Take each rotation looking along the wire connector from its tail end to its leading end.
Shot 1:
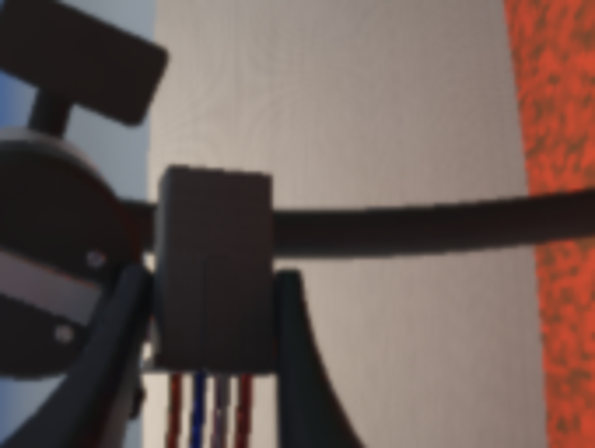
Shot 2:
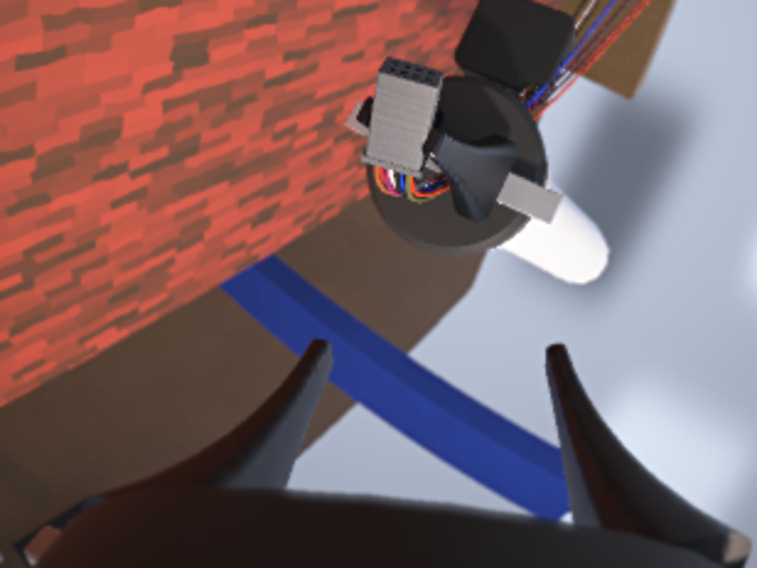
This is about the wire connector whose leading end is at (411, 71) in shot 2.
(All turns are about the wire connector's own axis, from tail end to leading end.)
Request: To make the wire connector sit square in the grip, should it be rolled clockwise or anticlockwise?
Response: Anticlockwise
